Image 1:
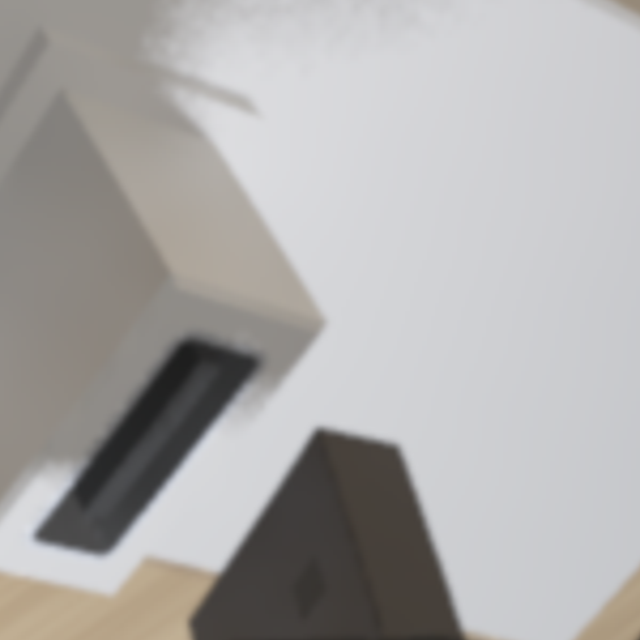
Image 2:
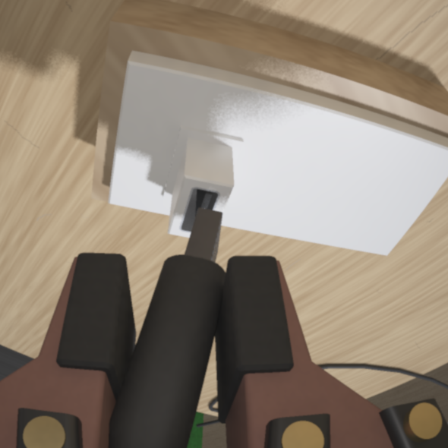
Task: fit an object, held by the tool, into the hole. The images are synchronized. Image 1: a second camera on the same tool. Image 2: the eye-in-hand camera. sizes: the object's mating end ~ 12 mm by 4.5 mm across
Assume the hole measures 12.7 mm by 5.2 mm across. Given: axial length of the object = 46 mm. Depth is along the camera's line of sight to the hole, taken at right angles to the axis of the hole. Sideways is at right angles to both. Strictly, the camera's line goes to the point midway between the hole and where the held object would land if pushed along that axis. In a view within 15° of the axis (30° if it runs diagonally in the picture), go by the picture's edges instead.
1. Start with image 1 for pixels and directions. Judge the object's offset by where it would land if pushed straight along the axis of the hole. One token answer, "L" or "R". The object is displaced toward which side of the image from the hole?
R
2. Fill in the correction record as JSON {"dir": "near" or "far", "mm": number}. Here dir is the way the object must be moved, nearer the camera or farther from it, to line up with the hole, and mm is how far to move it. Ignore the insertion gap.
{"dir": "far", "mm": 1.2}
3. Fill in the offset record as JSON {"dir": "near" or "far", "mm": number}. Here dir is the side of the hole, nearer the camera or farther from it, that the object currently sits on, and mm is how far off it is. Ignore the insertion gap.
{"dir": "near", "mm": 1.2}
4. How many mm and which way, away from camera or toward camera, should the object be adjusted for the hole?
1.2 mm away from the camera.
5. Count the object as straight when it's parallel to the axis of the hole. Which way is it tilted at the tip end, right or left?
right
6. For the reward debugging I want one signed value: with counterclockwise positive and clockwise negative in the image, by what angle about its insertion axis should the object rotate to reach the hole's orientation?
-11°
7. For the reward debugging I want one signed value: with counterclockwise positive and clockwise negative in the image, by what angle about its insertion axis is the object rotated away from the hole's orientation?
11°
